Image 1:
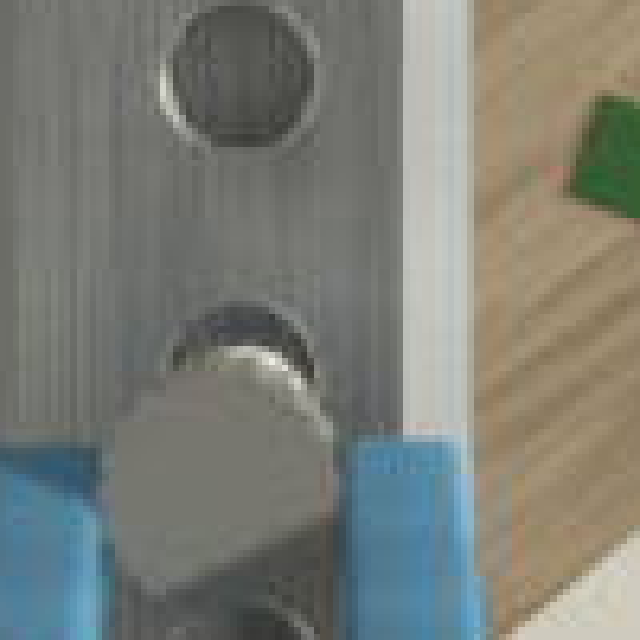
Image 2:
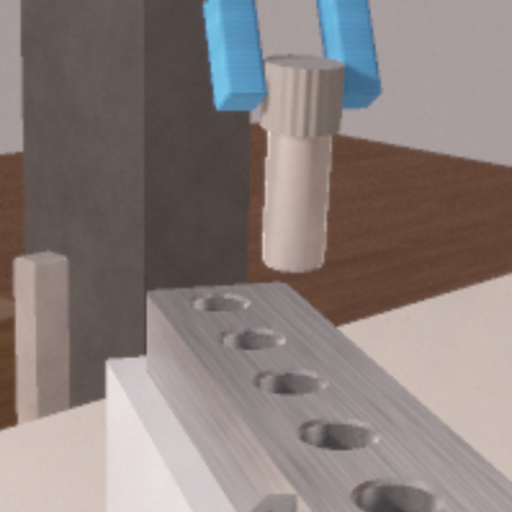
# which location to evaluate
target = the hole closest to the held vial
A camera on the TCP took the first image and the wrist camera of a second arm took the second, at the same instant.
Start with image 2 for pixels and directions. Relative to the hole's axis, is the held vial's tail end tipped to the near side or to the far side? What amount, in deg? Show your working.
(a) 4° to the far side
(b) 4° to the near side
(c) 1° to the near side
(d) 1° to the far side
If it were straight, the held vial would be seen about 75° from end-on
It's seen about 71° from end-on
Its tail end leans 75 - 71 = 4° to the near side, so its tip points to the far side
=> b
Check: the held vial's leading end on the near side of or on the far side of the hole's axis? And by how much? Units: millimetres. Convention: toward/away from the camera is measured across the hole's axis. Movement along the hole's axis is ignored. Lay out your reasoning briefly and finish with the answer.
Tip at (292, 263), hole at (290, 381)
Gap along the axis ≈ 25.4 mm
Pushed straight in, it lands at (289, 382)
Its miss has a component of 1.1 px to the near side
Scale that way ≈ 1.7 px/mm
Offset = 1.1 / 1.7 = 0.6 mm
=> near side, 0.6 mm
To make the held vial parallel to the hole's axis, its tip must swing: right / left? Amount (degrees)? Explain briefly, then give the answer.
Tip at (292, 263)
30 mm back along its center line: (301, 117)
If it were straight, that would be at (297, 115)
The difference has a component of 4.2 px right
At about 5.14 px/mm, that's 4.2 / 5.14 = 0.8 mm
Its tail end leans asin(0.8 / 30) = 2° that way, so its tip points left
=> right, 2°
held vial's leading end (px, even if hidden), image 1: (239, 420)
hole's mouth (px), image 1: (241, 377)
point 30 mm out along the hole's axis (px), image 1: (231, 436)
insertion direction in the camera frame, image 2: [-0.04, 0.97, 0.23]
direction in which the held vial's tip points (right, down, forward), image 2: [-0.07, 0.95, 0.29]
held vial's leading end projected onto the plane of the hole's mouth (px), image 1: (246, 372)
